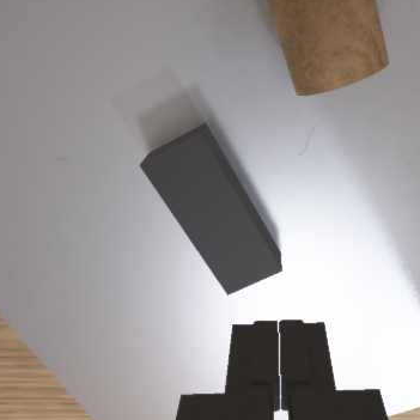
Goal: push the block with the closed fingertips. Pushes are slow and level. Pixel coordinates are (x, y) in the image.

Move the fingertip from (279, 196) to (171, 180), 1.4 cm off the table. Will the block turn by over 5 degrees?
Yes.

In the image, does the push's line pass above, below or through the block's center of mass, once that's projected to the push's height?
Above it
